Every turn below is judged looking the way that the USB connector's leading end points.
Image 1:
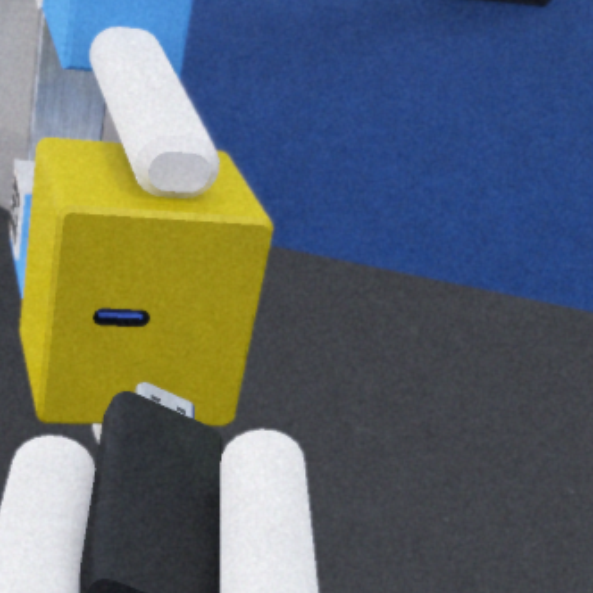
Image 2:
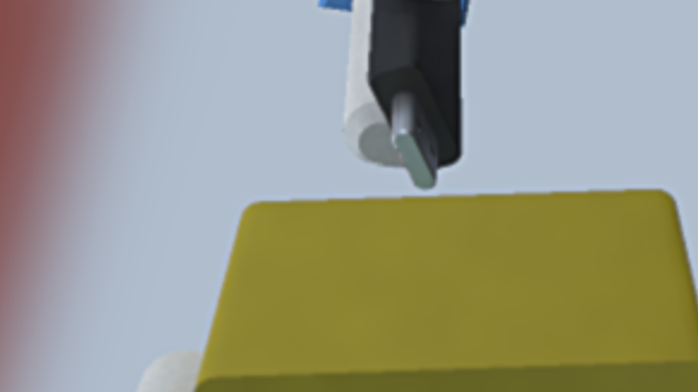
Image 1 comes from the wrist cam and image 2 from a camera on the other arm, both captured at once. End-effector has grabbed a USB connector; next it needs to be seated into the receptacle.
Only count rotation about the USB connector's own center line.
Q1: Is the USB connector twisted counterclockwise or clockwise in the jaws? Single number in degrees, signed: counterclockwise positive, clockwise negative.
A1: -30
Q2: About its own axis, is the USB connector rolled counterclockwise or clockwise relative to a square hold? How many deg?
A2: clockwise, 30°
